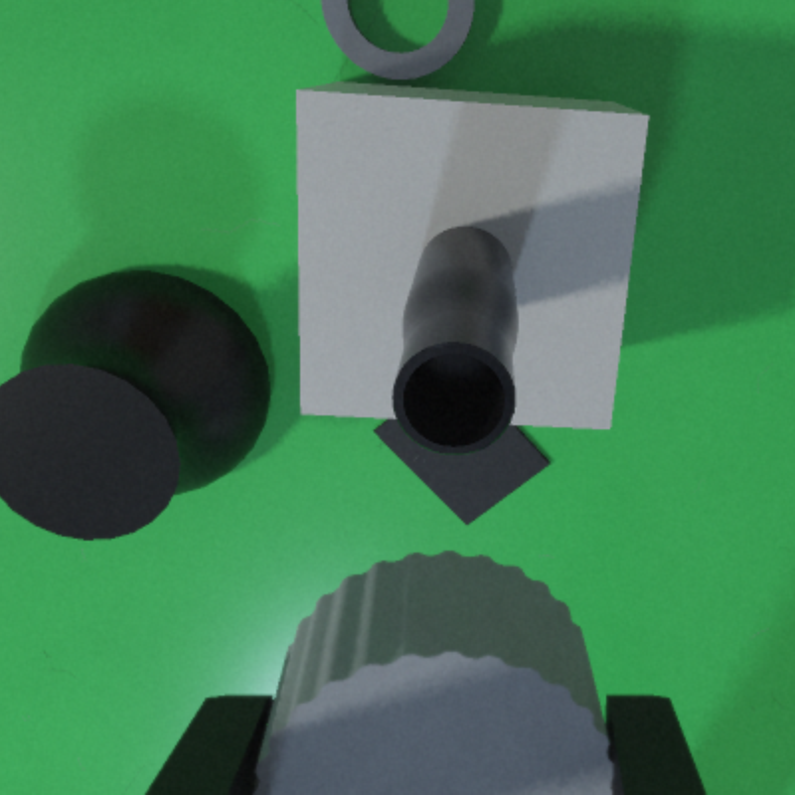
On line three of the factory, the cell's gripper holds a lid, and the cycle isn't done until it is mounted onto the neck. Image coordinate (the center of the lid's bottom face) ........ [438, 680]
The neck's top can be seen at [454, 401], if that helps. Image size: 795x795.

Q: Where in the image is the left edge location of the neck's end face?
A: [391, 396]

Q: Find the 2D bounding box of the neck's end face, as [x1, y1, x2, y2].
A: [392, 343, 516, 456]

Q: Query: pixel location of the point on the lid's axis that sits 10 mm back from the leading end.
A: [437, 780]

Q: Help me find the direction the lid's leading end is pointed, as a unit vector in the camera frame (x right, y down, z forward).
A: [-0.08, -0.32, 0.94]

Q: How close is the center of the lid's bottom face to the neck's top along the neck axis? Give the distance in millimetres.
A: 58.8 mm

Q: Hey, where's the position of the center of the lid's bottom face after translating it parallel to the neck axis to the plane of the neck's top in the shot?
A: [459, 399]

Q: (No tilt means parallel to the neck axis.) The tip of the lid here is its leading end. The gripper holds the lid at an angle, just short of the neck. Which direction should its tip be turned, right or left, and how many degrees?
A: Right, 3 degrees

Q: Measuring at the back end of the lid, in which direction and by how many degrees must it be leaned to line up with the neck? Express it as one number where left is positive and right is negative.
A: +3°

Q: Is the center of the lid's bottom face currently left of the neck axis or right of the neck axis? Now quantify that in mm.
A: 0.8 mm right

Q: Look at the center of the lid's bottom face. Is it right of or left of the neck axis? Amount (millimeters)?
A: 0.8 mm right
